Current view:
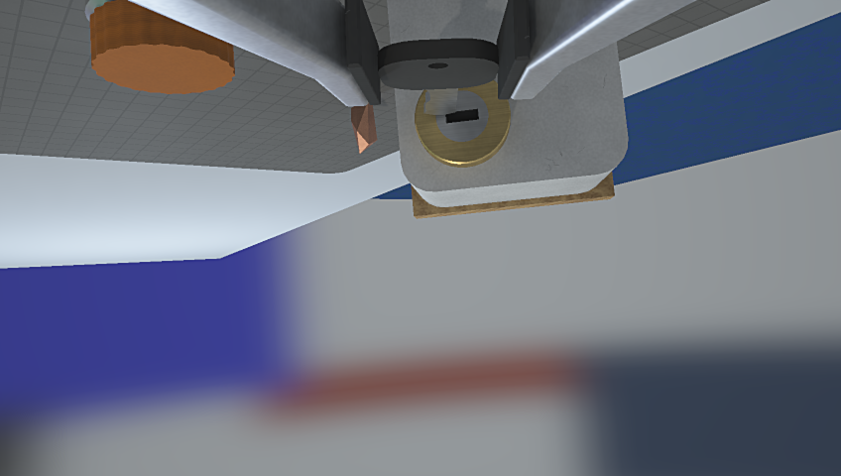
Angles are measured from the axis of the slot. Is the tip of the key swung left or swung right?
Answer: It's swung left.
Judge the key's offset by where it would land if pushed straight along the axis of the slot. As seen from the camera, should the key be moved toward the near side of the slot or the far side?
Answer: near
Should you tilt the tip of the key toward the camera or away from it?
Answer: toward
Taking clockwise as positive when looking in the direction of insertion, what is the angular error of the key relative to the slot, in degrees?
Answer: 4°
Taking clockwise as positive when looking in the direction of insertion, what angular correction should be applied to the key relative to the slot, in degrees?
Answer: -4°
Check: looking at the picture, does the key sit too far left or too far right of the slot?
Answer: Too far left
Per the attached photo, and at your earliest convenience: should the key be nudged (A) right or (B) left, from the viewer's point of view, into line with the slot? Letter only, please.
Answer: A
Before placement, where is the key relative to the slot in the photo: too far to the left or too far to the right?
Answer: It's too far to the left.
